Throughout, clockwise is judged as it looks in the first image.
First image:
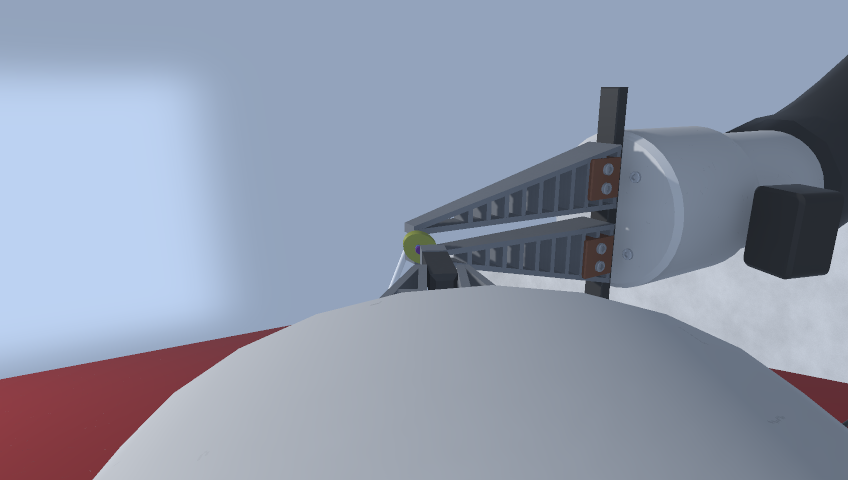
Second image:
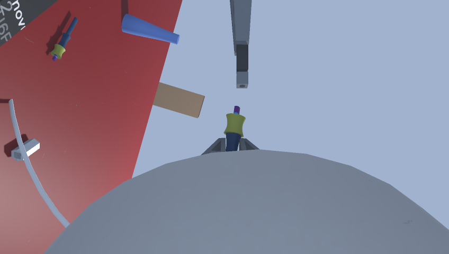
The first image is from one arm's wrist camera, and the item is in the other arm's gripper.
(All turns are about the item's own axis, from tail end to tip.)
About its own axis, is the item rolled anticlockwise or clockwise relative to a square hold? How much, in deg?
clockwise, 26.5°
